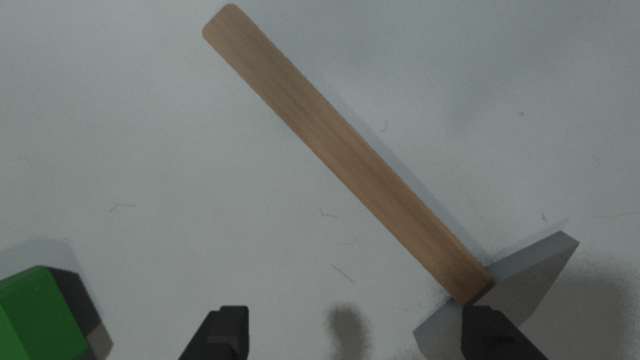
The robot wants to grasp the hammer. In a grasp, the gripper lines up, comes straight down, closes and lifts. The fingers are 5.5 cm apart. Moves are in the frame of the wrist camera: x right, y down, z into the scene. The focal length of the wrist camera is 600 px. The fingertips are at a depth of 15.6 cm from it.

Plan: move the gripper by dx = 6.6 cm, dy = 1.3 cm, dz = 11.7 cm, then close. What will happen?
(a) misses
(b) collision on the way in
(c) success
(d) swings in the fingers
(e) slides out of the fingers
c

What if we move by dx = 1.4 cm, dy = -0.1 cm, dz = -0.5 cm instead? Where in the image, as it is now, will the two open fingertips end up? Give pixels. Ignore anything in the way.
(303, 330) and (521, 329)

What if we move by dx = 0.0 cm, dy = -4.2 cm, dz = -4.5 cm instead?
(220, 160) and (518, 160)

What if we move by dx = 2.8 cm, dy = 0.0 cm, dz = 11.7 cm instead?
(342, 264) and (462, 264)
